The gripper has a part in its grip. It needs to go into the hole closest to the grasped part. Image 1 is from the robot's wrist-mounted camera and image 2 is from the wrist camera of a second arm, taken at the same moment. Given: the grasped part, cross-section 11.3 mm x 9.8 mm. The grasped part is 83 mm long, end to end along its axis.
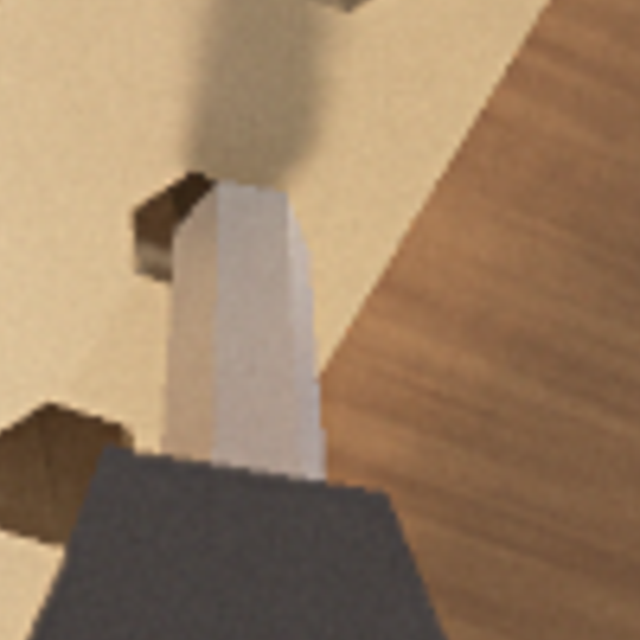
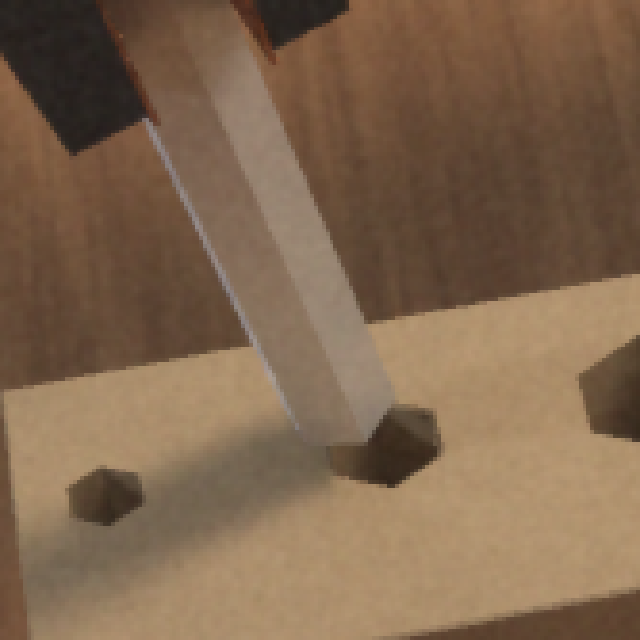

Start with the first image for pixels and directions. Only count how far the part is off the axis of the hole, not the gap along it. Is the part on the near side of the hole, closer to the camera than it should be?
Yes
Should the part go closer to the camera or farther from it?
Farther
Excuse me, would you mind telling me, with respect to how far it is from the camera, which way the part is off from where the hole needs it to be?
Too near the camera
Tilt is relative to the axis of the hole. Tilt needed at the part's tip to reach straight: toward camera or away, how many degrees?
Toward, 15°
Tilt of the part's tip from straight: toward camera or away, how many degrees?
Away, 15°
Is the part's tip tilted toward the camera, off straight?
No.
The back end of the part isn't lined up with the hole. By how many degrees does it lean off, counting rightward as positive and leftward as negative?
-6°
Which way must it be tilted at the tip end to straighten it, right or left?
left
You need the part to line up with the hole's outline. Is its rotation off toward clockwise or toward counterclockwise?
It's off toward counterclockwise.
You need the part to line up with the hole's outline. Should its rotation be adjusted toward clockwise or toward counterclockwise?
It should be adjusted toward clockwise.
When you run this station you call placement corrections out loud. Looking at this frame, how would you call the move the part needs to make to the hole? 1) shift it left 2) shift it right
1
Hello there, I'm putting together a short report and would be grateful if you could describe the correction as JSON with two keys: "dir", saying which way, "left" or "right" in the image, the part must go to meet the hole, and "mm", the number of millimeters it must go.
{"dir": "left", "mm": 3.6}
